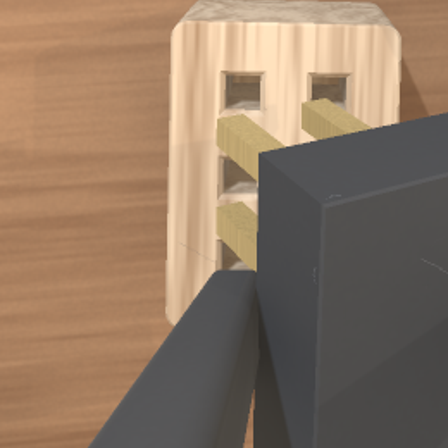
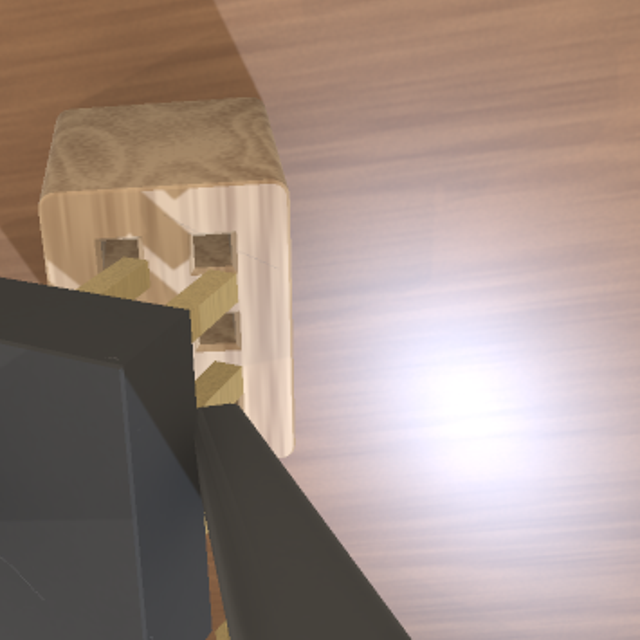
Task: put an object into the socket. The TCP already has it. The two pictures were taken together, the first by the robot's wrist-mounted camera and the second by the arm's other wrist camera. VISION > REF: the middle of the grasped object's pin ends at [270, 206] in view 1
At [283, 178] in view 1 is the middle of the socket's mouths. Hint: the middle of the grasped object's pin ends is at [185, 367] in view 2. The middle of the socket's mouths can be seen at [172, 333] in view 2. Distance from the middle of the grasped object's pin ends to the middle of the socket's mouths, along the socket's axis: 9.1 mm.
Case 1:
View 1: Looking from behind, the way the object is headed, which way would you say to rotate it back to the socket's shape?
Clockwise.

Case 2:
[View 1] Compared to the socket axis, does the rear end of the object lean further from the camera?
yes

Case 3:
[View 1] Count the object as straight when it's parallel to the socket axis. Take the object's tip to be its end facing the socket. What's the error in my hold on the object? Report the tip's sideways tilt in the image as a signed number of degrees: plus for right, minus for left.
-29°

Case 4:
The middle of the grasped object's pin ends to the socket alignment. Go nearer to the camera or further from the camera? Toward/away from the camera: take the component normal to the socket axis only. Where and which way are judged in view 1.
nearer
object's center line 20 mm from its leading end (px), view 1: [351, 278]
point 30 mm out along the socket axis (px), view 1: [281, 257]
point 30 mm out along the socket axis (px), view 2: [178, 494]
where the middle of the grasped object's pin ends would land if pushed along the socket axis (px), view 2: [183, 326]
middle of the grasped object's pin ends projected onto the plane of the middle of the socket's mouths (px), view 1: [272, 186]
